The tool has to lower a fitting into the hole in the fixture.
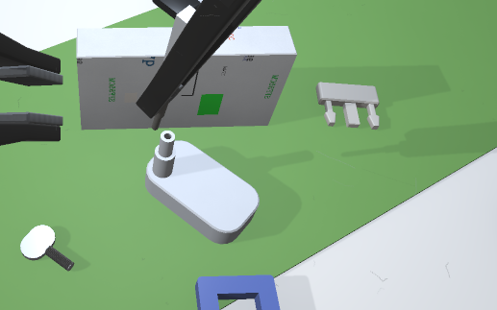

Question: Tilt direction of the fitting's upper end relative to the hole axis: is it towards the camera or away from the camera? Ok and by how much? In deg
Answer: Towards, 7°

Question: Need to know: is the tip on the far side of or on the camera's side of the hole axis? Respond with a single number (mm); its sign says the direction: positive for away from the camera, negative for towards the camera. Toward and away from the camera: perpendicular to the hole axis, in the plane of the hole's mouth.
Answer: -8

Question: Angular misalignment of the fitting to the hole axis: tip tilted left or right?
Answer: Left

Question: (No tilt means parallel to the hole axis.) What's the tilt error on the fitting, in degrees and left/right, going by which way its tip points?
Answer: 6° left
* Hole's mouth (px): [167, 136]
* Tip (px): [154, 127]
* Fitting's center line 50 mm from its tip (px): [172, 71]
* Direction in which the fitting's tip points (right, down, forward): [-0.10, 0.45, 0.89]
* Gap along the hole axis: 16 mm
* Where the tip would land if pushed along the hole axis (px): [152, 145]
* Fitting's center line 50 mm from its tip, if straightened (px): [163, 59]
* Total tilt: 9°
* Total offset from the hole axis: 11 mm
